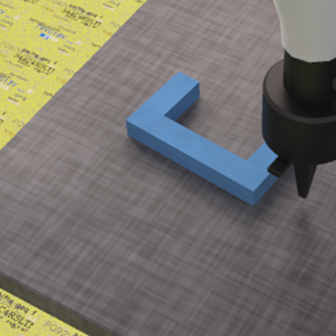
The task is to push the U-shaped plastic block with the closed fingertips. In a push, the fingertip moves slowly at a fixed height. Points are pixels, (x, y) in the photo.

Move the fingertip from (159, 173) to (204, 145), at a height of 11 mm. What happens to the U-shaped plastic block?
It slides along with almost no turn.
